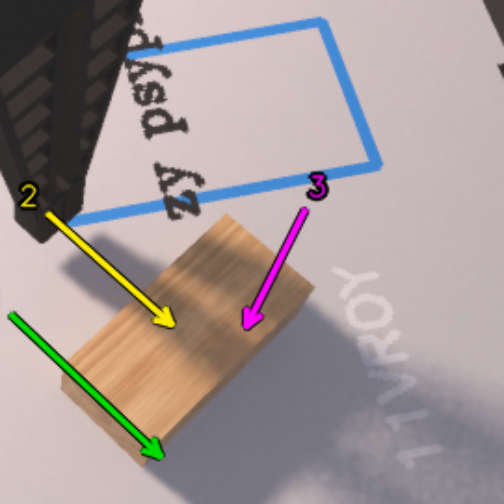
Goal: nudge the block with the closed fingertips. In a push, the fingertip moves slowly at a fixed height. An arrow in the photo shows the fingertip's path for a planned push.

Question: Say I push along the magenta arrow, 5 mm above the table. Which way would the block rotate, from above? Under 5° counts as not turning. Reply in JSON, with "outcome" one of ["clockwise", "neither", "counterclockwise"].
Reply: {"outcome": "clockwise"}
